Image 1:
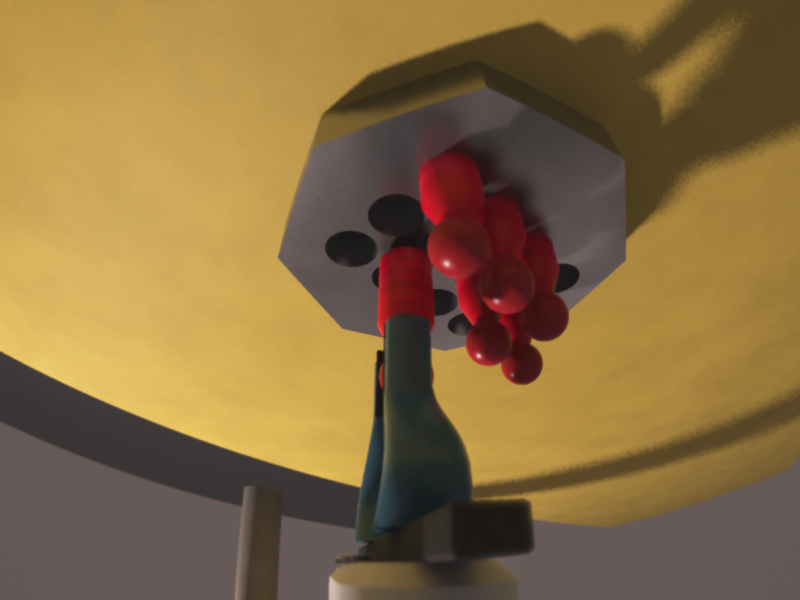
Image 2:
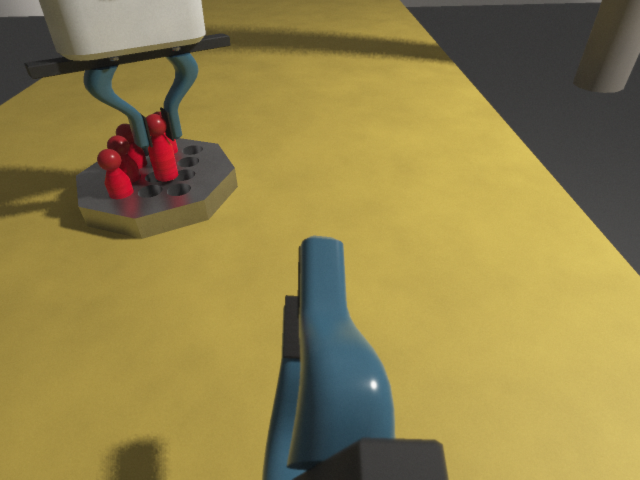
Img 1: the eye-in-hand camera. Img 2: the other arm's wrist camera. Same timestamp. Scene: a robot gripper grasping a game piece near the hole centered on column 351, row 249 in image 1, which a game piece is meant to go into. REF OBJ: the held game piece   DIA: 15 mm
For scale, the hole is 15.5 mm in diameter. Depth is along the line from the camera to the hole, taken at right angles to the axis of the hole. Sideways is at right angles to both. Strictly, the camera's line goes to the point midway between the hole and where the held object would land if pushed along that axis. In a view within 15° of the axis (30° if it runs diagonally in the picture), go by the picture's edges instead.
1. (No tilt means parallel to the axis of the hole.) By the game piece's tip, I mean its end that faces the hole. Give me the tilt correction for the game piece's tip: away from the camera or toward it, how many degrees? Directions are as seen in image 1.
Away from the camera, 2.3°
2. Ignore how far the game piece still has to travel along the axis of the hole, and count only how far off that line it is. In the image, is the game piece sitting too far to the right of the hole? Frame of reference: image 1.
Yes
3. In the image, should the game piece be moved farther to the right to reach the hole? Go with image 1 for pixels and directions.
No
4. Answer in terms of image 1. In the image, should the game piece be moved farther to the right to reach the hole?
No
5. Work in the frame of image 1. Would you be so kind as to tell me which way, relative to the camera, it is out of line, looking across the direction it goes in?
Away from the camera
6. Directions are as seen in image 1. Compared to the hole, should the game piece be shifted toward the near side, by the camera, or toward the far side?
Toward the near side, 1 mm.
